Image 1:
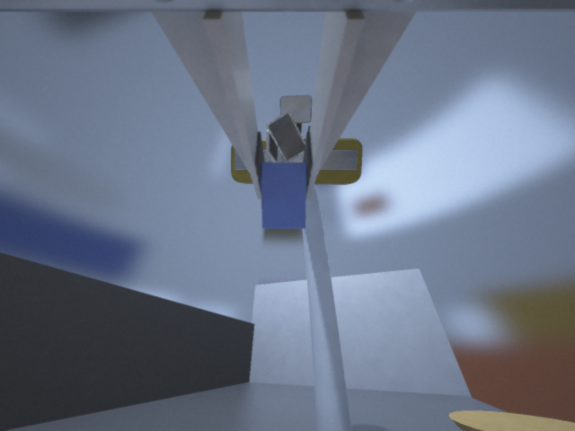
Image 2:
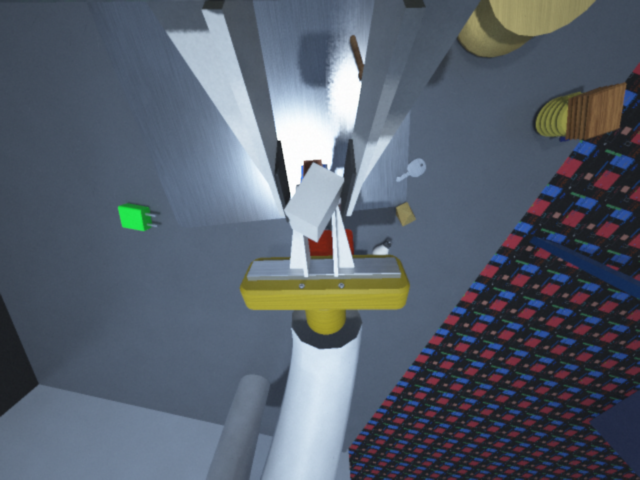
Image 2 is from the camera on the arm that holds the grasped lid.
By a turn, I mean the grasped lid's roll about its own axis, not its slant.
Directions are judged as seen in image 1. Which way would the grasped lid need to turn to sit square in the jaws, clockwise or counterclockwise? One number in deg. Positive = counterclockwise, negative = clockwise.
-29

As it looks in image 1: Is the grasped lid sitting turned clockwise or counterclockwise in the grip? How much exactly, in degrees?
29° counterclockwise

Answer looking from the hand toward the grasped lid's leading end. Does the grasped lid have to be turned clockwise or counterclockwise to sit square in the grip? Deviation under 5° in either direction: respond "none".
Counterclockwise

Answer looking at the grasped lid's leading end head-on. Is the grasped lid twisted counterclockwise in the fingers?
Yes
